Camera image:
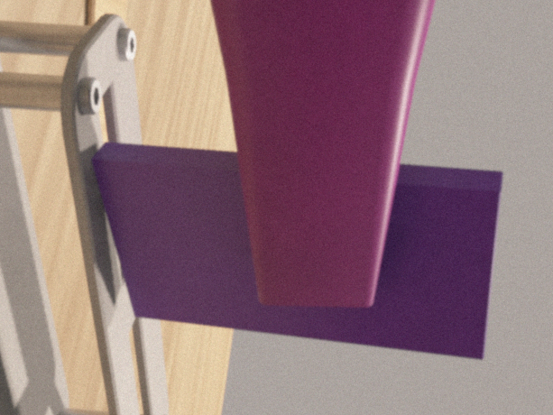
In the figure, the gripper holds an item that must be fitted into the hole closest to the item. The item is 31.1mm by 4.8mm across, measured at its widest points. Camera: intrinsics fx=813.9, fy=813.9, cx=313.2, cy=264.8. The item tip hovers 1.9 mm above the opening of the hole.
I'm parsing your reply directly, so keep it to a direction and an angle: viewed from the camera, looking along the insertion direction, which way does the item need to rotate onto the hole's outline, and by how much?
clockwise 4°
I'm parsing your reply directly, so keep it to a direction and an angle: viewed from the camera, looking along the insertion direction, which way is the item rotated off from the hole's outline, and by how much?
counterclockwise 4°
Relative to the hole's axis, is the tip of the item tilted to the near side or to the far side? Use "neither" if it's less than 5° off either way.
far side
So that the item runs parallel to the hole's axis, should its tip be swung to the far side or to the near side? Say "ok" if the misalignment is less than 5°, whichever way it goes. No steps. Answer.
near side
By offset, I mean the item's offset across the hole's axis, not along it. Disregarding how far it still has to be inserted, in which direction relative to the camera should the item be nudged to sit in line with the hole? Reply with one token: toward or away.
away
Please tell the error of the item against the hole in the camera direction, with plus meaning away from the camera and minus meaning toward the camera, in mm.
-4 mm
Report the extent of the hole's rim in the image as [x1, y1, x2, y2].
[98, 83, 133, 283]
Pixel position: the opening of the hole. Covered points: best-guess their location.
[118, 189]
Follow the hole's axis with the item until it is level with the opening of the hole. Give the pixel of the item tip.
[108, 233]
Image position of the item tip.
[119, 234]
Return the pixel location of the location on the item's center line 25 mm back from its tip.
[272, 250]
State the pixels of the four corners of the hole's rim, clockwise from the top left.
[112, 83], [133, 259], [122, 283], [98, 103]
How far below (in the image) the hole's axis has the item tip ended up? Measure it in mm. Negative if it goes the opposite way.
7
